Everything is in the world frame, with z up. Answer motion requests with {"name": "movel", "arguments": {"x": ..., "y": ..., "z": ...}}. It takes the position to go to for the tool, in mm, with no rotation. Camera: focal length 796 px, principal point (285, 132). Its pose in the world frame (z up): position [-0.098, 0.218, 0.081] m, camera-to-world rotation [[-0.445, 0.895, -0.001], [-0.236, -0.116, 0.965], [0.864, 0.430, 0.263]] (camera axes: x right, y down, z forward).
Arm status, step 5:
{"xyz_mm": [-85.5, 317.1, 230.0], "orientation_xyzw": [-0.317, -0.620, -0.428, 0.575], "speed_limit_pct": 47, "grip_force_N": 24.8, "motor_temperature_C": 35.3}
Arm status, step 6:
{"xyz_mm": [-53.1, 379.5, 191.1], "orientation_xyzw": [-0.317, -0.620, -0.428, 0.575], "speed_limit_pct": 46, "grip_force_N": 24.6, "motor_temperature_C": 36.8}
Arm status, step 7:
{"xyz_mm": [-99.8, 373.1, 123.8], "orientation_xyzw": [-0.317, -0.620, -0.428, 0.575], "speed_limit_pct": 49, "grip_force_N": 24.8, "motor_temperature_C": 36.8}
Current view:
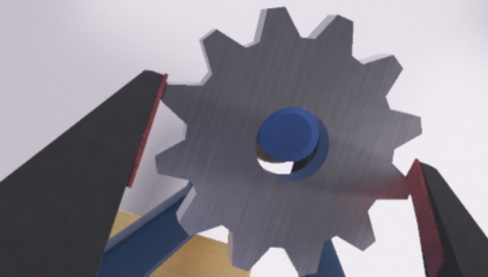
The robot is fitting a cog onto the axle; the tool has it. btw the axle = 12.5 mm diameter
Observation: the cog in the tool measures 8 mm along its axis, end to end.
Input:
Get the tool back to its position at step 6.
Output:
{"name": "movel", "arguments": {"x": -53.1, "y": 379.5, "z": 191.1}}
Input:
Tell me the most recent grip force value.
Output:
24.8 N
